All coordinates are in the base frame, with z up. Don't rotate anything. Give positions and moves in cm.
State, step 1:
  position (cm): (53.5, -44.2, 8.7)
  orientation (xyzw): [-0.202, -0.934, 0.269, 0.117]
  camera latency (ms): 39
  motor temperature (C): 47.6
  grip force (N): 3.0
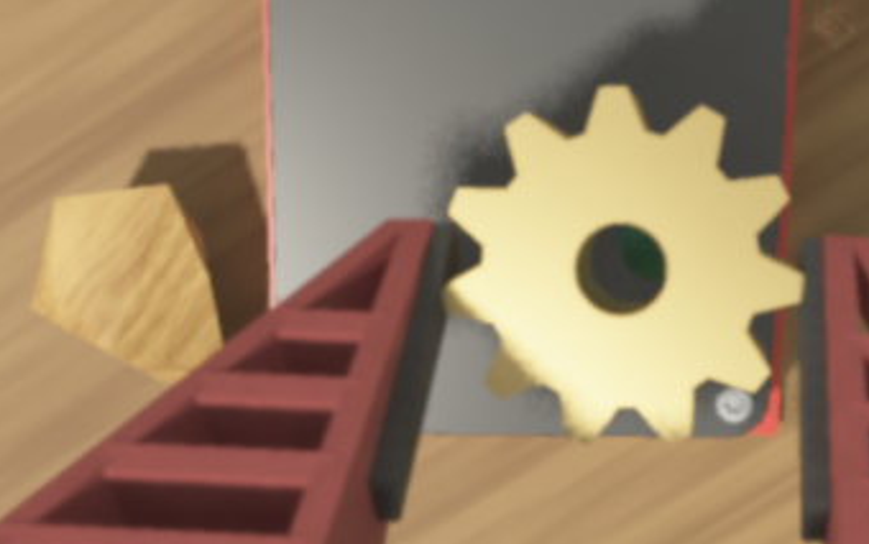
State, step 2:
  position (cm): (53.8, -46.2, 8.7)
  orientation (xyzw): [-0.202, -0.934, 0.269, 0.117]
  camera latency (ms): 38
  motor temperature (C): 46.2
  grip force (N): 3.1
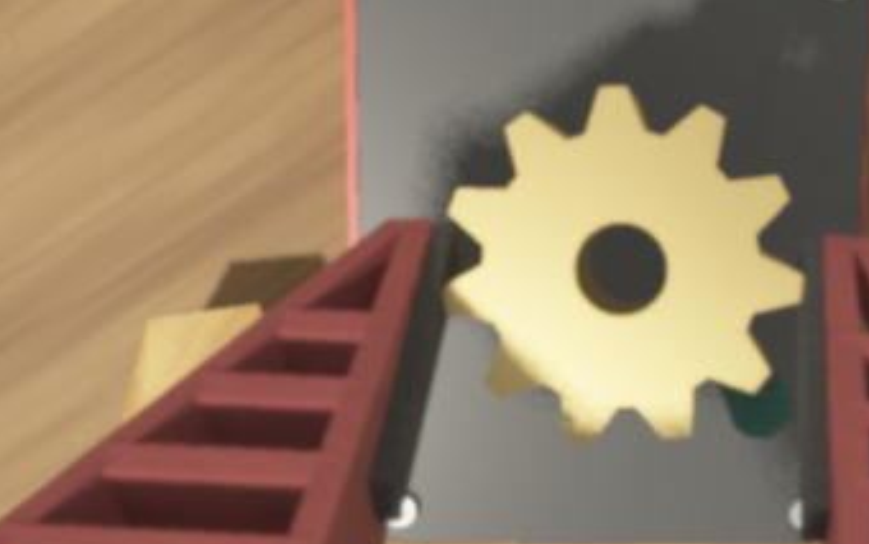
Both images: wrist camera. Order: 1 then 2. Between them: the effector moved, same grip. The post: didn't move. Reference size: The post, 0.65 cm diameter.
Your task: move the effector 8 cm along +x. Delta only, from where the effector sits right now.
(8.0, 0.0, 0.0)
